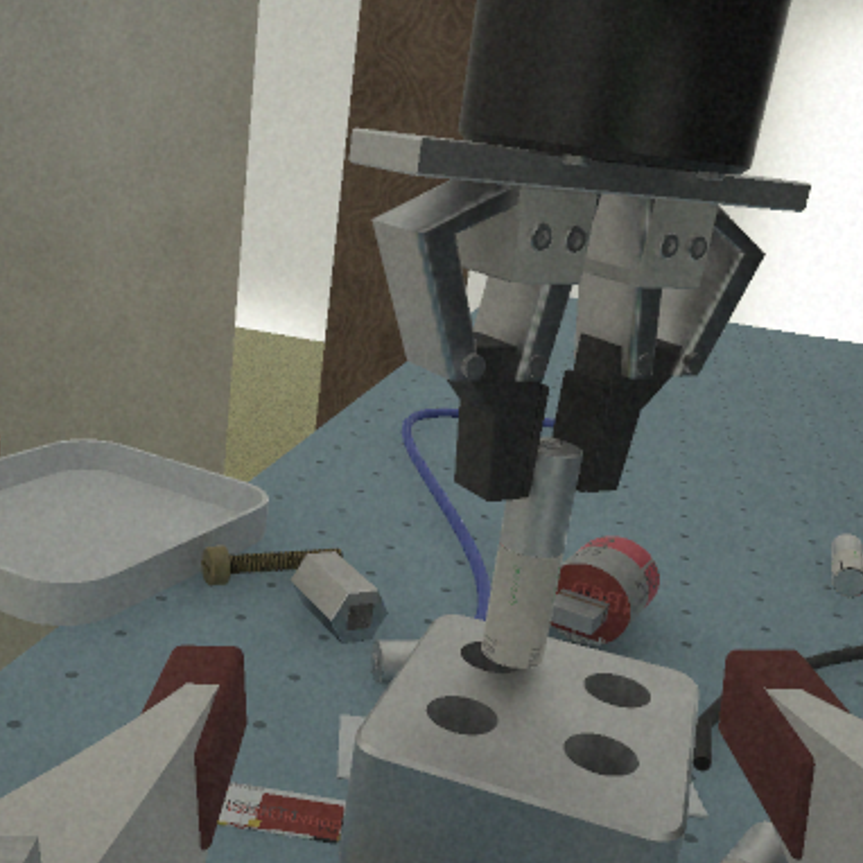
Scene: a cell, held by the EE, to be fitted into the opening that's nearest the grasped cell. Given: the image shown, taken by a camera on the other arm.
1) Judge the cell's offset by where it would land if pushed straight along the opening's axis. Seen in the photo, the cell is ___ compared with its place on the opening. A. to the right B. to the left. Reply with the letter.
A
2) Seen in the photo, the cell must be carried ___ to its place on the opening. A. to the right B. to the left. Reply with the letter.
B
